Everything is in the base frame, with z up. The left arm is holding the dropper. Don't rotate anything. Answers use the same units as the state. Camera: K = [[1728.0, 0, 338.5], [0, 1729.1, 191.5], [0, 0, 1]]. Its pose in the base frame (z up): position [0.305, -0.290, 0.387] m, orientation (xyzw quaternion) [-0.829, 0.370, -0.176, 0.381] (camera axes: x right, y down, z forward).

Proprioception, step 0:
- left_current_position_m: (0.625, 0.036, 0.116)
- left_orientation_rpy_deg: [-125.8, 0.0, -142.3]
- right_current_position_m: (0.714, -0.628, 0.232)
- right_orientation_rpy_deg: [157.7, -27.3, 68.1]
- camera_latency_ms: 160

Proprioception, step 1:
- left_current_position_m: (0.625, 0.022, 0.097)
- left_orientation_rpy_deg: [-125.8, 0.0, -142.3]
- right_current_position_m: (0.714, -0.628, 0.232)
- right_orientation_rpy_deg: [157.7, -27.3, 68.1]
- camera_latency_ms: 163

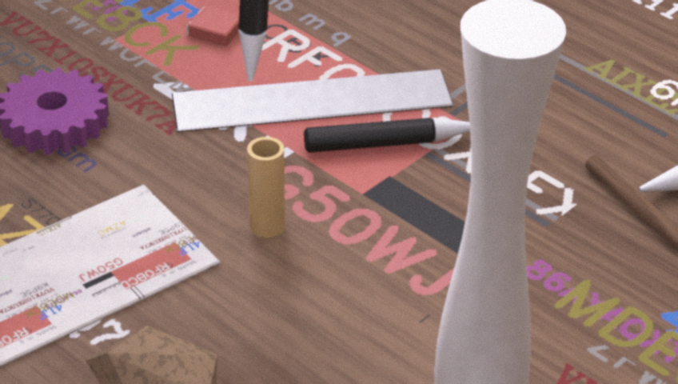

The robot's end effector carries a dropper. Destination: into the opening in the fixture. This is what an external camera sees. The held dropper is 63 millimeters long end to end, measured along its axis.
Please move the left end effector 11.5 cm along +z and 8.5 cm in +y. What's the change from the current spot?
(0.000, 0.085, 0.115)

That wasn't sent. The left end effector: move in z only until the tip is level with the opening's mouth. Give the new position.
(0.625, 0.022, 0.070)
